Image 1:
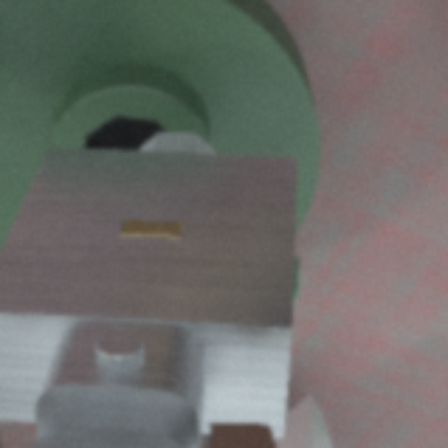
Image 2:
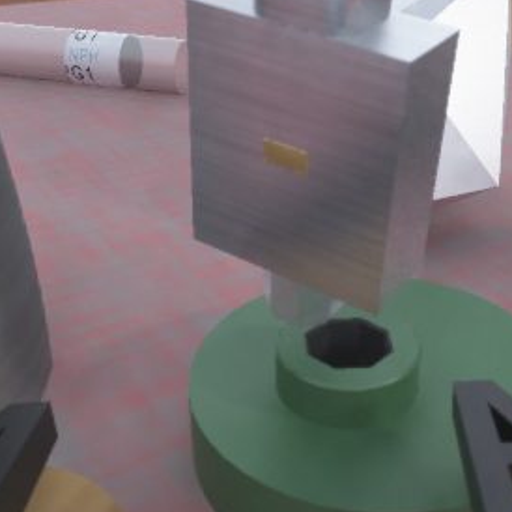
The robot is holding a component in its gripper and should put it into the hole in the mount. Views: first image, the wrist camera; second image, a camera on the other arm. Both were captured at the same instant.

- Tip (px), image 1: (179, 165)
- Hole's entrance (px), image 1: (130, 158)
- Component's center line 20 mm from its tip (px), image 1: (160, 250)
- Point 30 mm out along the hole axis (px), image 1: (117, 304)
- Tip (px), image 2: (303, 305)
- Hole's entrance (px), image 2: (348, 342)
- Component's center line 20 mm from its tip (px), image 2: (311, 181)
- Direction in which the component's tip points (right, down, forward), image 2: [-0.08, 0.82, 0.57]
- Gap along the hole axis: 5.1 mm
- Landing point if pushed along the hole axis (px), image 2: (303, 335)
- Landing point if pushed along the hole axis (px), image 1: (179, 144)

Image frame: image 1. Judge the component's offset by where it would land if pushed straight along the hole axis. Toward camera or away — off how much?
2.4 mm toward the camera.

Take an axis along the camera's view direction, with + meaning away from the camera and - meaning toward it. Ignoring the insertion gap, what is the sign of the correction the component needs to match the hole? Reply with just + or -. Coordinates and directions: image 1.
+

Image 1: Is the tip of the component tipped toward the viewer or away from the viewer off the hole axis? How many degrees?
3° away

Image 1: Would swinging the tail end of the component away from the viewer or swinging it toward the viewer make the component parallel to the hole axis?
Away

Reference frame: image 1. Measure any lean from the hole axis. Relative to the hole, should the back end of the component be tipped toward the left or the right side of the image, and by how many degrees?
Toward the right side, 6 degrees

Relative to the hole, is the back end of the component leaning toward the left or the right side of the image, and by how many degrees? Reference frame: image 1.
Toward the left side, 6 degrees
